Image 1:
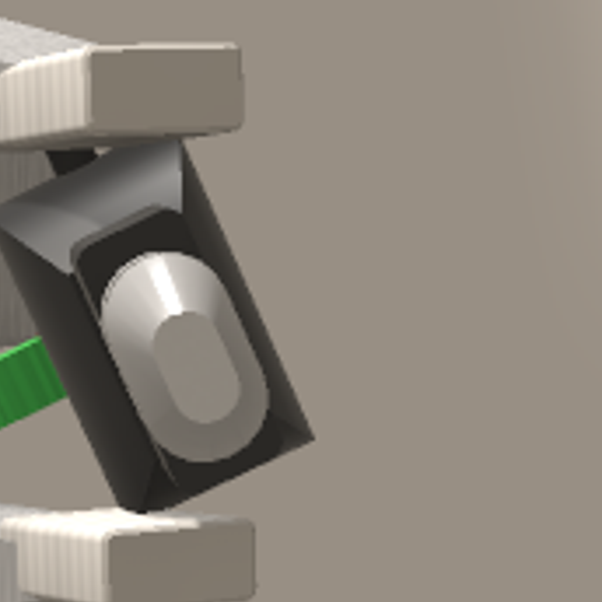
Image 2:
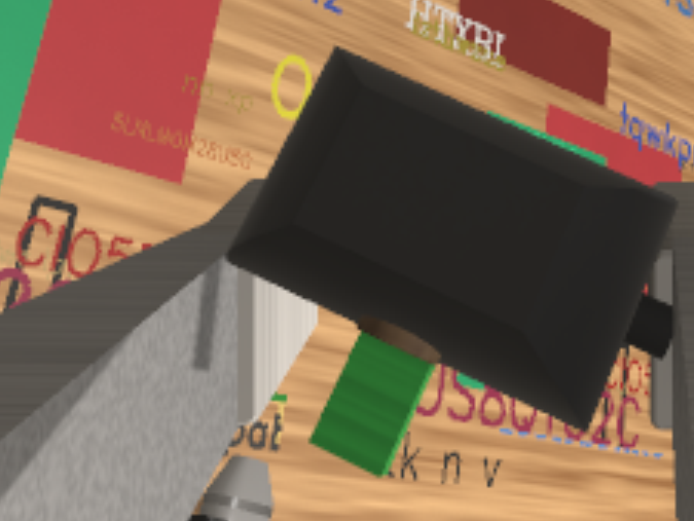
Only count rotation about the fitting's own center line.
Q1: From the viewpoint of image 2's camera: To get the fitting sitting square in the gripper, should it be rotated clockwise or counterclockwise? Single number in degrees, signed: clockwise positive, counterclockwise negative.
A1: -23
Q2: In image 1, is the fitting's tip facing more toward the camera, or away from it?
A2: Toward
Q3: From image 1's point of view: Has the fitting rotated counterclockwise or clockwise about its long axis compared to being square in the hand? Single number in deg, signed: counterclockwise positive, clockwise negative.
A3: 23
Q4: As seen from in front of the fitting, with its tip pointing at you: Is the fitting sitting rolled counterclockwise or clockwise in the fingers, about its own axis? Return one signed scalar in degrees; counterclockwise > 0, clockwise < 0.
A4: 23
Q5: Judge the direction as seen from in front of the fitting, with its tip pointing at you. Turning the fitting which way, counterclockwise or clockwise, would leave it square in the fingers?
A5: Clockwise
